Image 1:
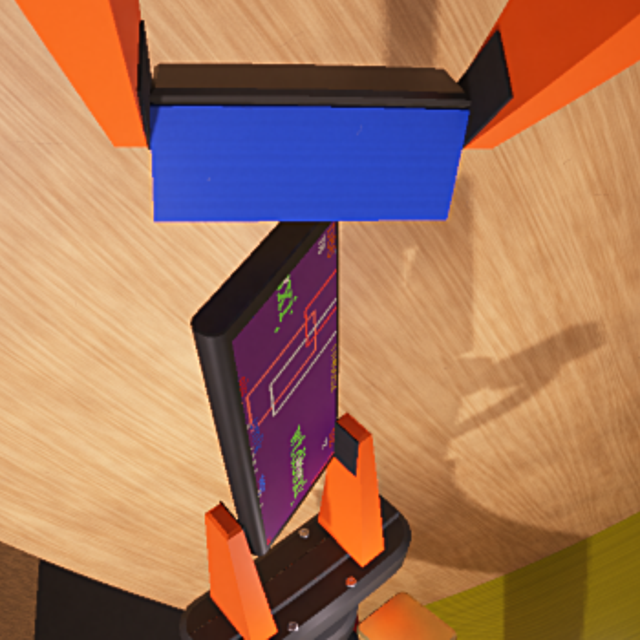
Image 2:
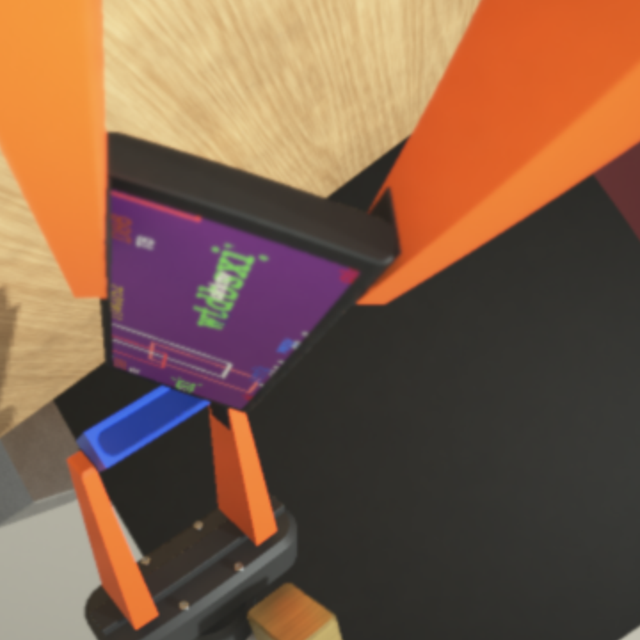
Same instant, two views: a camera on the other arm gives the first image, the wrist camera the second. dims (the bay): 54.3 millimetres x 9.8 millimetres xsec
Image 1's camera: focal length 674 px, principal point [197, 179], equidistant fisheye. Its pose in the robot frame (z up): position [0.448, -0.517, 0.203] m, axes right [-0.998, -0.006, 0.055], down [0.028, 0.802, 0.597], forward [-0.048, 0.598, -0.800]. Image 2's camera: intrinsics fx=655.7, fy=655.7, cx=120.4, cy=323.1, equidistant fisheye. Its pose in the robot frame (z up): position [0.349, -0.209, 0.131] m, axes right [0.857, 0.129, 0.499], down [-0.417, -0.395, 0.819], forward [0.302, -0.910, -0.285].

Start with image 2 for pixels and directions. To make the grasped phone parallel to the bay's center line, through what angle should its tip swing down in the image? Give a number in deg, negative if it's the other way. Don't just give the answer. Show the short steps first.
Tip at [180, 379]
50 mm back along its center line: [196, 334]
If it were straight, that would be at [230, 338]
The difference has a component of 3.4 px up in the image
At about 3.6 px/mm, that's 3.4 / 3.6 = 0.9 mm
Its back end leans asin(0.9 / 50) = 1° that way, so its tip points down in the image
=> -1
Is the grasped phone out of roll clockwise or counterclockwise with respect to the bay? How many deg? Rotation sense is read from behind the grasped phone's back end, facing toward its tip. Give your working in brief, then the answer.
Across its tip, its midline runs from [107, 354] to [252, 403]
Matched to the bay, that would run from [115, 420] to [241, 339]
So it's rolled about 52° clockwise
=> Clockwise, 52°
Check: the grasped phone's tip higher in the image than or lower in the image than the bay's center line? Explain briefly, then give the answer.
Tip at [180, 379], bay at [164, 408]
Gap along the axis ≈ 16.8 mm
Pushed straight in, it lands at [167, 389]
Its miss has a component of 18.7 px up in the image
Scale that way ≈ 2.72 px/mm
Offset = 18.7 / 2.72 = 6.9 mm
=> Higher
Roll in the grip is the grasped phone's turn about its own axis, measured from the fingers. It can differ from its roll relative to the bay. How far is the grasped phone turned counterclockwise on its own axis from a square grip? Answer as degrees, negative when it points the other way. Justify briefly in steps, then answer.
Across its tip, its midline runs from [107, 354] to [252, 403]
Square in the fingers, that would run from [103, 378] to [255, 380]
So it's rolled about 19° clockwise
=> -19
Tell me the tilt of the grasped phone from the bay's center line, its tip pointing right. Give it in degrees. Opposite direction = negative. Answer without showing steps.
11
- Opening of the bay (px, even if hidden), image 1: [300, 201]
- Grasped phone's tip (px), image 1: [270, 253]
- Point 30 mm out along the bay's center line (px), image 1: [289, 312]
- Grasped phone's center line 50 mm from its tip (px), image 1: [283, 382]
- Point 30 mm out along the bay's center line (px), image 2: [188, 391]
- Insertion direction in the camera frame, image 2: [-0.19, 0.30, 0.94]
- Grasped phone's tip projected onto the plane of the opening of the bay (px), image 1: [275, 188]
